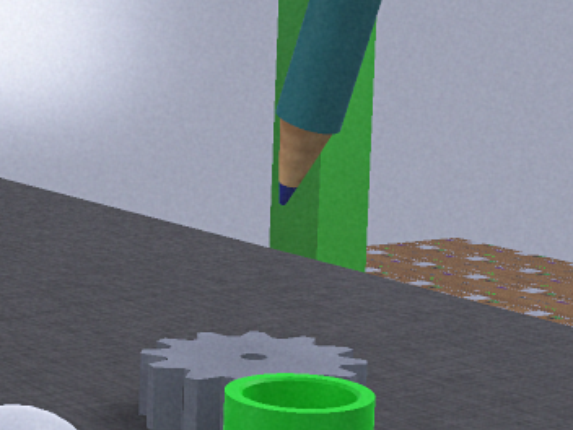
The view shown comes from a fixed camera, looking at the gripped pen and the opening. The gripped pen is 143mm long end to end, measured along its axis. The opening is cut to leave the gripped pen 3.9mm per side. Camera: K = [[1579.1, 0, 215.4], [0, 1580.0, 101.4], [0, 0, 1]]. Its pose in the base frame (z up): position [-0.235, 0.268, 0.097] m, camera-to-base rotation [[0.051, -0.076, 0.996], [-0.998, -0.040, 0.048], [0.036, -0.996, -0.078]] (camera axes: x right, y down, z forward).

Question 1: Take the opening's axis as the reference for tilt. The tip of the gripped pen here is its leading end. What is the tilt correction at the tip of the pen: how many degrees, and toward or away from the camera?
12° toward the camera
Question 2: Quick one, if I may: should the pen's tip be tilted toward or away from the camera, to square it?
Toward
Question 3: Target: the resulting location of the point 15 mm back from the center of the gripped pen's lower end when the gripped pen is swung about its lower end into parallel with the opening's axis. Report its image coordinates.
(285, 109)
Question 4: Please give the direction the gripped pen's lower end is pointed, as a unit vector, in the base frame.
[0.21, 0.24, -0.95]
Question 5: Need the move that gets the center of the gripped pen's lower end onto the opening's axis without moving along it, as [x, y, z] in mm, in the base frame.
[-1.2, -3.9, 0.0]
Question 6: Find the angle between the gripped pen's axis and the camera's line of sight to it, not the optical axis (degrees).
70
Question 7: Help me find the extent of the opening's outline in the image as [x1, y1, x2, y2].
[242, 377, 357, 407]
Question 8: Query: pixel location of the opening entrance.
(299, 392)
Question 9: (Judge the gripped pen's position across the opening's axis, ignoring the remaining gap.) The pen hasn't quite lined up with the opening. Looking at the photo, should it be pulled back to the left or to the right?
It should be pulled back to the right.
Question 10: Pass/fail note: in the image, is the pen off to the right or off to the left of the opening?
Off to the left
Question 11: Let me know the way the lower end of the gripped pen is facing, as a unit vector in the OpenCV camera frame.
[-0.27, 0.92, 0.29]
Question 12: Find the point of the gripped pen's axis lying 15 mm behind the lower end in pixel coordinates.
(309, 116)
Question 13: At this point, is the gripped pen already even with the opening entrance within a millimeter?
No
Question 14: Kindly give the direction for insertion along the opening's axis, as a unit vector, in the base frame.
[0.00, 0.00, -1.00]
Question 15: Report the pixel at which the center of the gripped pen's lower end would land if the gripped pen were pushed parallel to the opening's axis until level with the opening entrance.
(274, 389)
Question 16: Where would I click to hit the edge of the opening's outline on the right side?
(357, 395)
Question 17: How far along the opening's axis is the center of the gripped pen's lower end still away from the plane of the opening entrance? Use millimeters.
30 mm
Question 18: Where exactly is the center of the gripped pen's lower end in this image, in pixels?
(282, 203)
